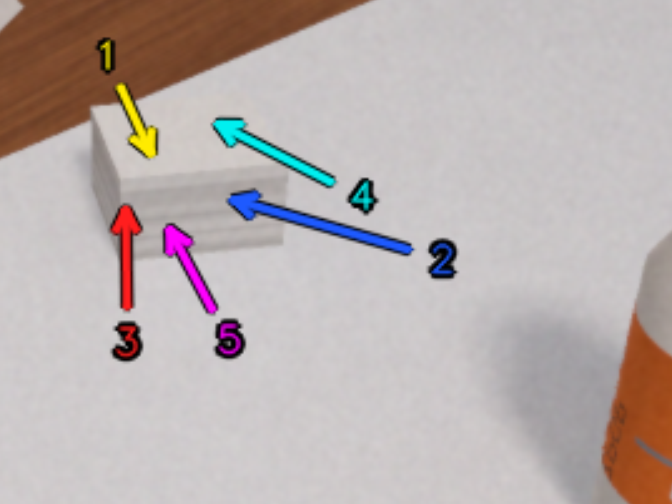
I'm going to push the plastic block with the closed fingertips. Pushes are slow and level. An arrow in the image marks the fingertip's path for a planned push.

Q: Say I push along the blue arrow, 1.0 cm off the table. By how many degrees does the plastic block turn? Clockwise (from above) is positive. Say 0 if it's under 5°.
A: 0
